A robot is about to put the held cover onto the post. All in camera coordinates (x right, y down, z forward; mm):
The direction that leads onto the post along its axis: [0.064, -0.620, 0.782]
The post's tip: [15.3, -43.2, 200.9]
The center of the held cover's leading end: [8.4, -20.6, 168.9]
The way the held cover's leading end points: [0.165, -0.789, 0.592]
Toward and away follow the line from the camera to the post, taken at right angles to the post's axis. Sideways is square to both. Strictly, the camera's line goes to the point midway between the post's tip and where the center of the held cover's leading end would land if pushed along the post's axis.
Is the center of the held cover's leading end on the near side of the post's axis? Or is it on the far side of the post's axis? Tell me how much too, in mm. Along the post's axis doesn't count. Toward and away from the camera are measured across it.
near side, 2.2 mm

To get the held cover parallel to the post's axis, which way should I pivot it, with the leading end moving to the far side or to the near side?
far side

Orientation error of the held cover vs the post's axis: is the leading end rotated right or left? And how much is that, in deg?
right, 6.2°

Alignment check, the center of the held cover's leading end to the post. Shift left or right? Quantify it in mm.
right, 4.4 mm
